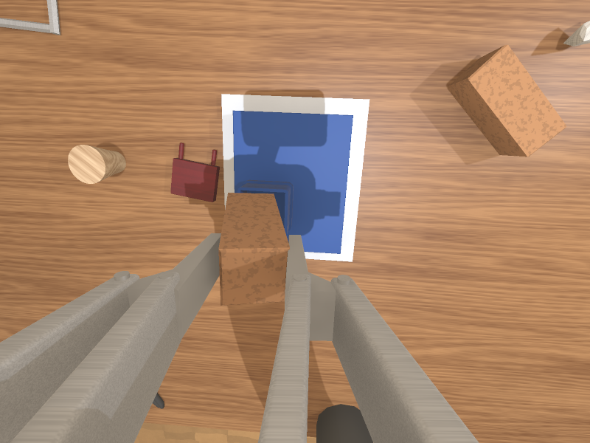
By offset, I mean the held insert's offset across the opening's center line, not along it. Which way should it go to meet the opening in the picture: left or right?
Right
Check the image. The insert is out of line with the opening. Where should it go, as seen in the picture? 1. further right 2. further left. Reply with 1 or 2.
1
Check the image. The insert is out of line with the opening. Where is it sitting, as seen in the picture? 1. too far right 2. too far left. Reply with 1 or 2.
2
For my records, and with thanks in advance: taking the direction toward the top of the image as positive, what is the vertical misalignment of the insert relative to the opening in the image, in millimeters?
+3 mm
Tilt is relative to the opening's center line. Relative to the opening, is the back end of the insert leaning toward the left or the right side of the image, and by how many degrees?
Toward the right side, 14 degrees
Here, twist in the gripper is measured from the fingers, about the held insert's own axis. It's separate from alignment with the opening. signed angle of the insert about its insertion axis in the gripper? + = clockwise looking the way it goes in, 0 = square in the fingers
+4°
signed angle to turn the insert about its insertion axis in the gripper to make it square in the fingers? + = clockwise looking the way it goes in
-4°
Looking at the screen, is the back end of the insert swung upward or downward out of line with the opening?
downward
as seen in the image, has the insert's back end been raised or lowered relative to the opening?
it's been lowered.
